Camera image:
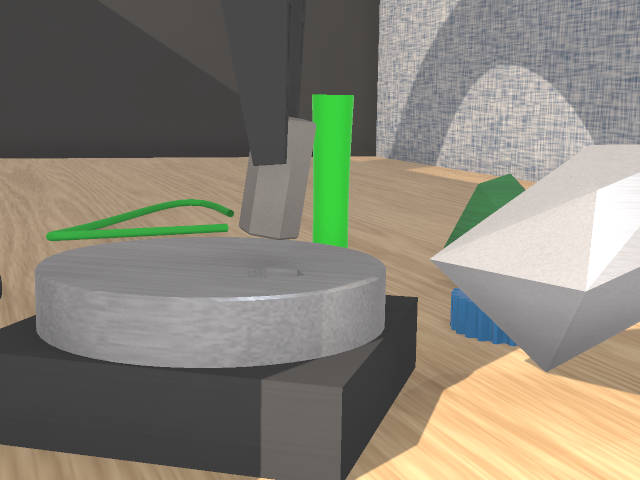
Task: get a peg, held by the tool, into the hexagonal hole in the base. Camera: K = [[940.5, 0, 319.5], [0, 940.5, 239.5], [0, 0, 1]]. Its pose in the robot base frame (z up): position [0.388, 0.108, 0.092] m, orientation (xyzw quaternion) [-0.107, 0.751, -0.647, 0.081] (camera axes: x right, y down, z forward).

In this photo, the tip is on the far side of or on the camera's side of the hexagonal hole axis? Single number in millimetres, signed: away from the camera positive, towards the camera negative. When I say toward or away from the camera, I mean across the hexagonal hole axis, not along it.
+18
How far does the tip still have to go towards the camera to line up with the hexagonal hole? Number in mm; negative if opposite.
+18
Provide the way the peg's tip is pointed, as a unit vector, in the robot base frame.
[0.15, 0.01, -0.99]
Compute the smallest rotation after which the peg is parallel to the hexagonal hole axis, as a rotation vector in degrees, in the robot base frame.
[-1, 8, 0]
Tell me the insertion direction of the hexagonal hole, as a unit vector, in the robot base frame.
[0.00, 0.00, -1.00]
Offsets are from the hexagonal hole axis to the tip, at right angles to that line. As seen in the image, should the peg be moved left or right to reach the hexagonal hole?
Right
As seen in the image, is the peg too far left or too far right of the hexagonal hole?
Too far left
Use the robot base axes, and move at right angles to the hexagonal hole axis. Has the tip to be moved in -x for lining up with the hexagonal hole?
yes
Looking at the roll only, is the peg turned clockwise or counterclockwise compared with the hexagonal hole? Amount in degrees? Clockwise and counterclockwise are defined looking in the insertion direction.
9.6° counterclockwise
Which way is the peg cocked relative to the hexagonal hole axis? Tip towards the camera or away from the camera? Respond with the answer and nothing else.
away
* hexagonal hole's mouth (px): [273, 272]
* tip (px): [268, 233]
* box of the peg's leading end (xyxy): [242, 228, 294, 240]
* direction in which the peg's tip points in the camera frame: [-0.16, 0.97, 0.18]
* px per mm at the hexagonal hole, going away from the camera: 0.7
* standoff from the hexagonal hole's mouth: 9 mm
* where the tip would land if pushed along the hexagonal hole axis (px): [267, 261]
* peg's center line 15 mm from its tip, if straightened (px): [268, 184]
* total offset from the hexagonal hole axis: 18 mm
